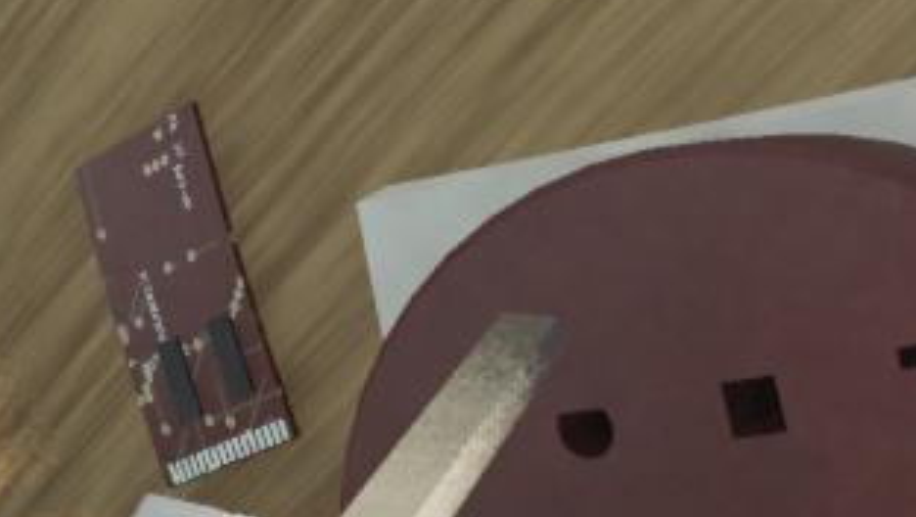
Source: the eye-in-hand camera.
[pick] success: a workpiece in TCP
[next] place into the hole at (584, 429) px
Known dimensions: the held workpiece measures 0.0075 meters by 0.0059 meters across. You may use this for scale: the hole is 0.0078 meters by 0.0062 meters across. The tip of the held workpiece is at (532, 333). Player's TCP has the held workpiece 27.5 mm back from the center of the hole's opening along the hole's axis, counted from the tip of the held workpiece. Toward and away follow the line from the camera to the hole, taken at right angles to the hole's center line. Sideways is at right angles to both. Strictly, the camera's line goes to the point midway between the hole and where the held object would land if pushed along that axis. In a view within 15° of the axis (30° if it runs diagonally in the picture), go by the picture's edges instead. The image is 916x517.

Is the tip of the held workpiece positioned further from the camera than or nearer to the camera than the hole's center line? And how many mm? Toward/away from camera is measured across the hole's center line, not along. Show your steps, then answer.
Tip at (532, 333), hole at (584, 429)
Gap along the axis ≈ 27.5 mm
Pushed straight in, it lands at (638, 299)
Its miss has a component of 102.2 px nearer to the camera
Scale that way ≈ 6.98 px/mm
Offset = 102.2 / 6.98 = 14.6 mm
Final answer: nearer, 14.6 mm
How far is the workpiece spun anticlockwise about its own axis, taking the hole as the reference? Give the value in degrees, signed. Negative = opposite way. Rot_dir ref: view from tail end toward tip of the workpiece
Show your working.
Across its tip, its midline runs from (499, 330) to (565, 336)
Matched to the hole, that would run from (501, 338) to (563, 328)
So it's rolled about 14° clockwise
Final answer: -14
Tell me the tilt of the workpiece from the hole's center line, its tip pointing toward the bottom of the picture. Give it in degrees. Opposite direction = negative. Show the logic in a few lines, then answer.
Tip at (532, 333)
30 mm back along its center line: (423, 482)
If it were straight, that would be at (370, 382)
The difference has a component of 112.1 px toward the bottom of the picture
At about 11.64 px/mm, that's 112.1 / 11.64 = 9.6 mm
Its tail end leans asin(9.6 / 30) = 19° that way, so its tip points toward the top of the picture
Final answer: -19
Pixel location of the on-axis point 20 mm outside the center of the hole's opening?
(507, 466)
